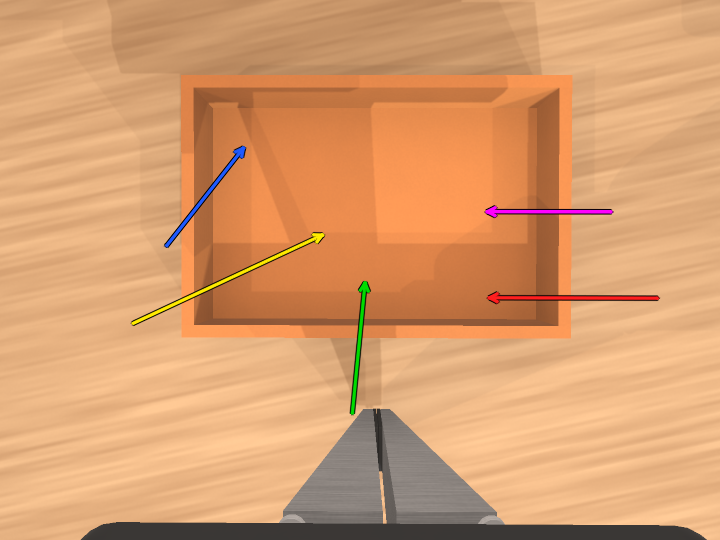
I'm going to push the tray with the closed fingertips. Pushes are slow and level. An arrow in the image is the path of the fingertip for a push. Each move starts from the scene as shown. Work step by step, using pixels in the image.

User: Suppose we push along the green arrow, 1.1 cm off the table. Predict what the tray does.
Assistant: Center of mass: (374, 212)
Path: (352, 413) to (365, 282)
Looking along the push, its line passes 0.1 cm left of the center of mass.
That leaves almost no lever to turn it.
Answer: It slides along with almost no turn.

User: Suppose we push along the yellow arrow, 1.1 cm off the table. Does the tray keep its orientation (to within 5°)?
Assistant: Center of mass: (374, 212)
Path: (133, 323) to (322, 235)
The line of the push goes through the center of mass.
That leaves almost no lever to turn it.
Answer: Yes

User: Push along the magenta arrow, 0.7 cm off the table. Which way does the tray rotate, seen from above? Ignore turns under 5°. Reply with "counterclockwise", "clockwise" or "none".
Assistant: Center of mass: (374, 212)
Path: (611, 211) to (487, 211)
The line of the push goes through the center of mass.
That leaves almost no lever to turn it.
Answer: none
